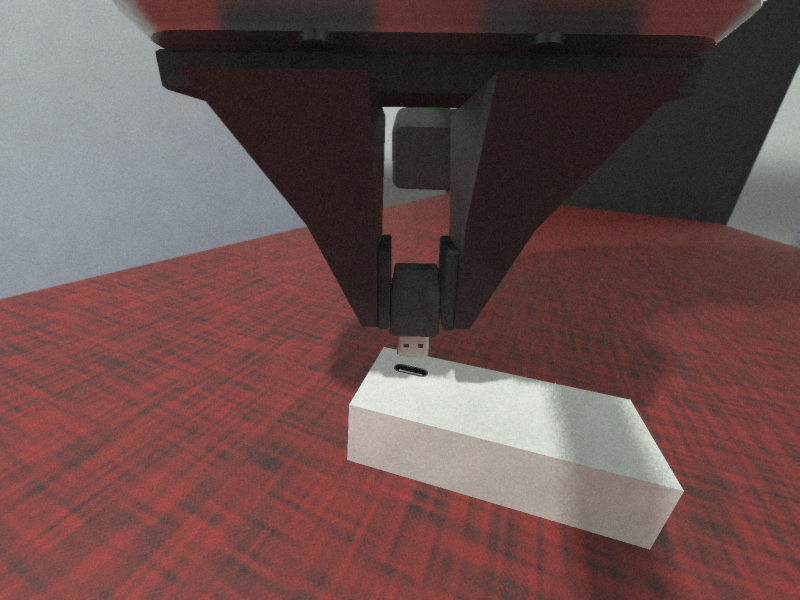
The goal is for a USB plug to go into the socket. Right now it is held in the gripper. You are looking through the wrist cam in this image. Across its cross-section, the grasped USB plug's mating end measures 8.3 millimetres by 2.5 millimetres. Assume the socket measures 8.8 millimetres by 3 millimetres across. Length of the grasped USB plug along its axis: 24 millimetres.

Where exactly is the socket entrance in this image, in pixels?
[410, 370]
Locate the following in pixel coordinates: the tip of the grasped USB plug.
[412, 354]
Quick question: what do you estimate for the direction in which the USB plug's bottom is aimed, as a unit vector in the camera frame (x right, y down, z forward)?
[-0.02, 0.93, 0.37]
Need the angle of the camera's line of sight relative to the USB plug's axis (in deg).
58.4
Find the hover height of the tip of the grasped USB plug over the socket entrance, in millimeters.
7
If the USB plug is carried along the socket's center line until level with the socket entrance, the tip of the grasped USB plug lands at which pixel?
[410, 375]
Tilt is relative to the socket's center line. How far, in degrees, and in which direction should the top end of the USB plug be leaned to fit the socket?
3.8° to the right
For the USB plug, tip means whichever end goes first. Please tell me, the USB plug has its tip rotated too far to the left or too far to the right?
Too far to the right.
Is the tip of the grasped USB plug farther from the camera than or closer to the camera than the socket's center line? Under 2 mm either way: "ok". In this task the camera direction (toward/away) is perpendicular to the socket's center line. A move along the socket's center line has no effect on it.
Closer
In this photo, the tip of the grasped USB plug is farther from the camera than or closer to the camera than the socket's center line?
Closer
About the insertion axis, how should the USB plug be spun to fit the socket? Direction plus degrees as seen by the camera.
CW 13.9°
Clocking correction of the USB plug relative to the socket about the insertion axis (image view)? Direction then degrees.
CW 13.9 deg
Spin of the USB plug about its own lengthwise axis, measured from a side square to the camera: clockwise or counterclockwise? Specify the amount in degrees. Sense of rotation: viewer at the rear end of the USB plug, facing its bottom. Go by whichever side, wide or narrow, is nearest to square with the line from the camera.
2.7° counterclockwise
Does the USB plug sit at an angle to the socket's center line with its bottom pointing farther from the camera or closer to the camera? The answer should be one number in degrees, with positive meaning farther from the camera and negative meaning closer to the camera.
-0.3
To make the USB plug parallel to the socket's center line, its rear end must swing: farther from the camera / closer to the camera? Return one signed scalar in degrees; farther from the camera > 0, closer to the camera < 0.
-0.3
